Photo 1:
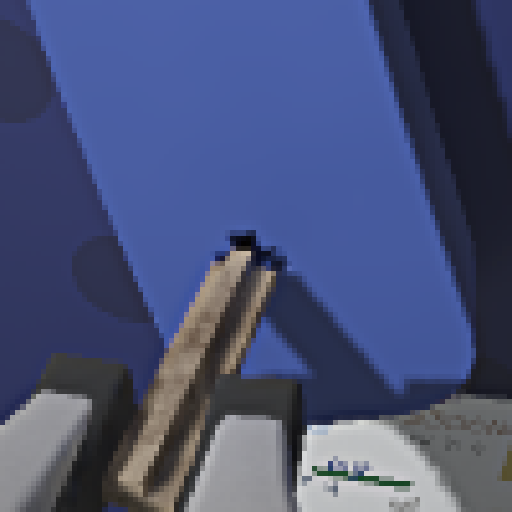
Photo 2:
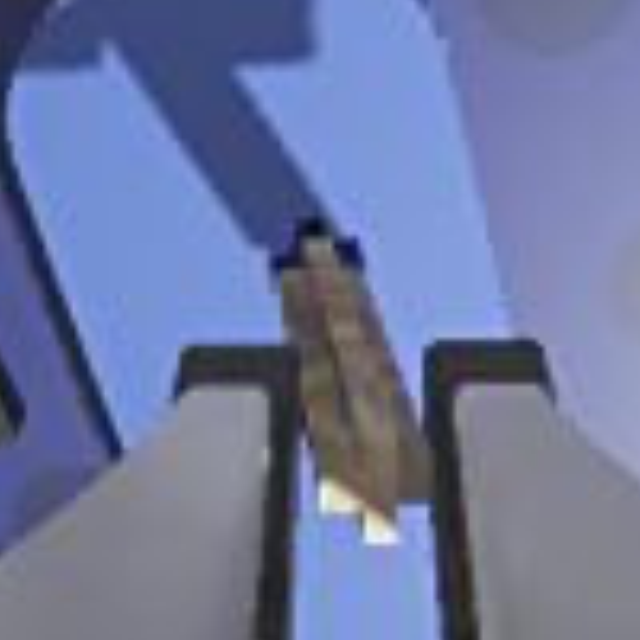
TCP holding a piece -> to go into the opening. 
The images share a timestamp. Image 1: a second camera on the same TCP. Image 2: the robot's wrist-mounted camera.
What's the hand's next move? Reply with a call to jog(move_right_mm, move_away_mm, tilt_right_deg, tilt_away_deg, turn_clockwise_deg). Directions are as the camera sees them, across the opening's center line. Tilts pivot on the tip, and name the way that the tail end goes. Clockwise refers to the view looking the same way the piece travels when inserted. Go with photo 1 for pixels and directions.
jog(0.4, 0.0, 5, -6, -14)
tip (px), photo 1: (244,273)
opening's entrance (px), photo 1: (251,261)
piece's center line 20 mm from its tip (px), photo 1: (188,394)
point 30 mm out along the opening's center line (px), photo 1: (198,436)
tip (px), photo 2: (319,280)
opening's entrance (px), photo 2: (315,265)
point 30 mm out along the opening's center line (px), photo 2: (309,463)
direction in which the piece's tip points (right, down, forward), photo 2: [-0.14, -0.30, 0.94]
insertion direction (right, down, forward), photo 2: [-0.03, -0.38, 0.92]
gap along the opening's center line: 2.7 mm
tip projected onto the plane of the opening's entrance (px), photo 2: (319,266)
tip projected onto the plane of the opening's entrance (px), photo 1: (248,260)
